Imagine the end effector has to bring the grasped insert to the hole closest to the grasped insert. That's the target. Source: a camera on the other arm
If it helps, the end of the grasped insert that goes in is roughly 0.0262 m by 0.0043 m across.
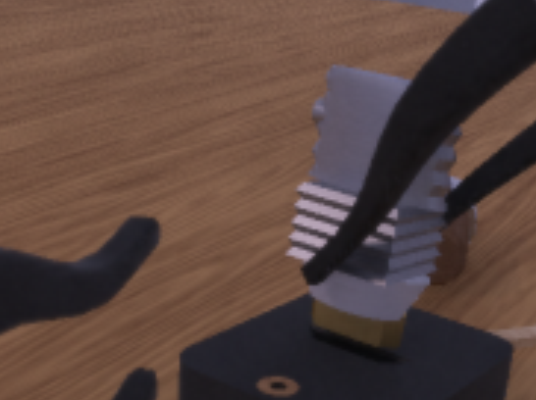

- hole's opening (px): (353,346)
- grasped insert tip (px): (349,334)
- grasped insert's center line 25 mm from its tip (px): (367,237)
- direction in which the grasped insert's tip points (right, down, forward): [-0.18, 0.95, 0.24]
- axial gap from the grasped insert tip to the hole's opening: 3 mm
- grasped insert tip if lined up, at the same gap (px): (354,336)
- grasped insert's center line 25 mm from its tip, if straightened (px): (359,239)
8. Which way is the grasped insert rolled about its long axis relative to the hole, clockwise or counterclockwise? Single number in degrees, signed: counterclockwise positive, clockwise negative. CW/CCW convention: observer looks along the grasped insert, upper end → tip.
2
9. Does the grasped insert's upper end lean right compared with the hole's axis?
yes
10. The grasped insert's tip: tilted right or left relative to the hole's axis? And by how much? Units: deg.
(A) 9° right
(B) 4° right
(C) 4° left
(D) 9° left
C
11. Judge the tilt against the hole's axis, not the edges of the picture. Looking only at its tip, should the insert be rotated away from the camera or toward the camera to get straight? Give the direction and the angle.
Away from the camera, 6°
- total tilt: 7°
